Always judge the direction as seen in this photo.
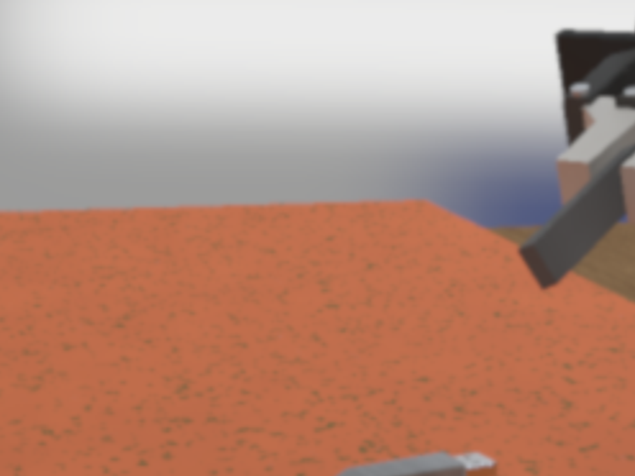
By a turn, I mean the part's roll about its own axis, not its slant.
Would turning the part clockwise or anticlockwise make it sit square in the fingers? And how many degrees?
clockwise, 26°
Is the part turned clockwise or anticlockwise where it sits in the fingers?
anticlockwise
